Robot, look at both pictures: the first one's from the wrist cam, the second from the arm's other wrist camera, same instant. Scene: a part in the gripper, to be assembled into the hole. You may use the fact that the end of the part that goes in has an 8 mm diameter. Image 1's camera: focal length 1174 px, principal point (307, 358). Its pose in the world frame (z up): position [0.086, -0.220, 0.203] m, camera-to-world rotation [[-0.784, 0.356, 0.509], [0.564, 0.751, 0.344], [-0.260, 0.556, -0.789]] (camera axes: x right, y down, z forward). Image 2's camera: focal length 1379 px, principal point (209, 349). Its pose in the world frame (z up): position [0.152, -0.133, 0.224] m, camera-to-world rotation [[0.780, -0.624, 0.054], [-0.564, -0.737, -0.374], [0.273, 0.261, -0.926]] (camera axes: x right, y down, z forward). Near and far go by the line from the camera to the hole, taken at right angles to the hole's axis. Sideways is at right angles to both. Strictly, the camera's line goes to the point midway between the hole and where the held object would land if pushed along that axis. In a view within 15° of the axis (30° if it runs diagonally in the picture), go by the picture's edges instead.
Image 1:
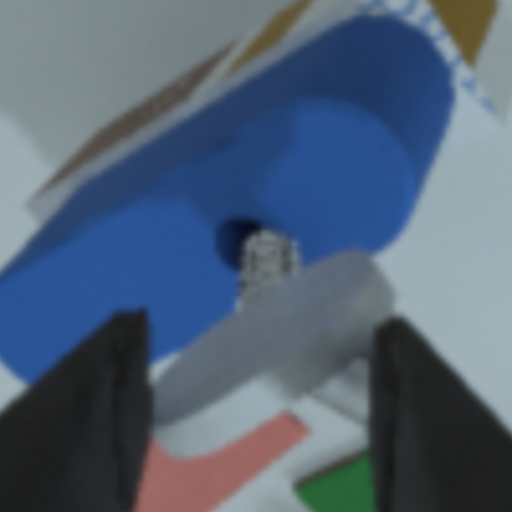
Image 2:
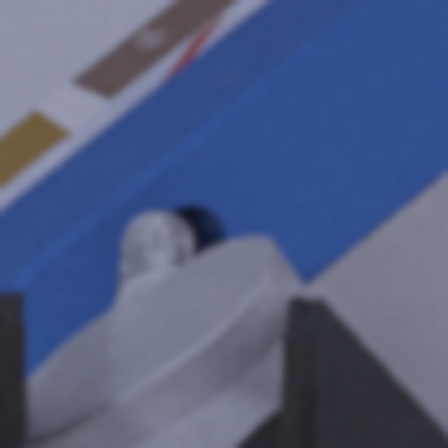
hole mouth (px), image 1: (245, 246)

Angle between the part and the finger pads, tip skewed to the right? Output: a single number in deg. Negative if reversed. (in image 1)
0
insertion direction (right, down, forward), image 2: [-0.27, -0.26, 0.93]
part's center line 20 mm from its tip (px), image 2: (153, 315)
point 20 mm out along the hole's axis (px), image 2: (241, 280)
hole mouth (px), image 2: (190, 243)
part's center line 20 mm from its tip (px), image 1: (268, 318)

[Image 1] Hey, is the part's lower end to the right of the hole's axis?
yes

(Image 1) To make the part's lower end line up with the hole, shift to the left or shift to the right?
left

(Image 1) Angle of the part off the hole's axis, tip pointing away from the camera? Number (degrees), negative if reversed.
16

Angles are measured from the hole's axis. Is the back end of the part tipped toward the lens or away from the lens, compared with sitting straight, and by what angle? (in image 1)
Toward the lens, 16°

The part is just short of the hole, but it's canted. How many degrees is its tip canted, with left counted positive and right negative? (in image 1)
+9°

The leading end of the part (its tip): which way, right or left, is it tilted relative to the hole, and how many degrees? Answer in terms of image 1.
Left, 9°
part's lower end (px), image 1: (271, 258)
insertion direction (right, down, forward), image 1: [0.26, -0.56, 0.79]
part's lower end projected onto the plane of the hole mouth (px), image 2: (155, 240)
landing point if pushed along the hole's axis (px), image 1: (274, 253)
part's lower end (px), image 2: (158, 243)
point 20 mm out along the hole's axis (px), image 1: (195, 326)

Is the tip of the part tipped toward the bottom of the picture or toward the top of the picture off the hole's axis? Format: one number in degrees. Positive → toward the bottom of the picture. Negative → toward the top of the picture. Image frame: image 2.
-10
